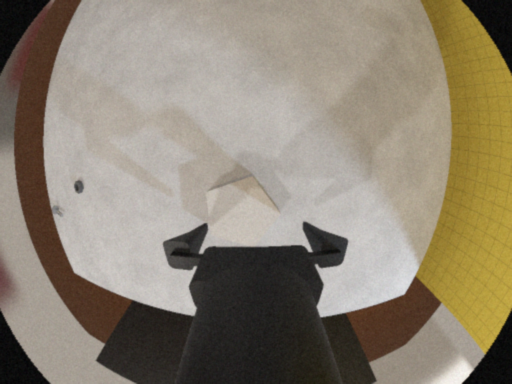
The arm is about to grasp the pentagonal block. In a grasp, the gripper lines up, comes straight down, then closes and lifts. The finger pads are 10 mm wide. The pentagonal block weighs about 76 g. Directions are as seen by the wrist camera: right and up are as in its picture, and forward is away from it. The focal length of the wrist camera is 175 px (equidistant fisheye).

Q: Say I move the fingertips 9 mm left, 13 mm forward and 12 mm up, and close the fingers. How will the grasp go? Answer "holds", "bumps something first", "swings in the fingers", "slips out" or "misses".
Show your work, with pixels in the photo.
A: Open fingertips: [203, 214] and [292, 213]
Their height above the table: 8 mm
Way in: clear.
The fingers overlap it by 12 mm from their tips.
Width at the pads: 75 mm
Once gripped, the pads press on it head-on.
Weight: about 76 g
Center of mass: [240, 211], 5 mm horizontally from the middle of where it's gripped
The pads can hold that.
Answer: holds

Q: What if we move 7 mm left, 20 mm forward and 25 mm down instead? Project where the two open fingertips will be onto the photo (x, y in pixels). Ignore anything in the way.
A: [207, 243] and [291, 242]

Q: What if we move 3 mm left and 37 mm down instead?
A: [206, 258] and [298, 257]

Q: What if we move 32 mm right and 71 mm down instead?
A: [238, 286] and [323, 280]

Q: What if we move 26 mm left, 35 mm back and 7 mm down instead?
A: [172, 239] and [284, 241]
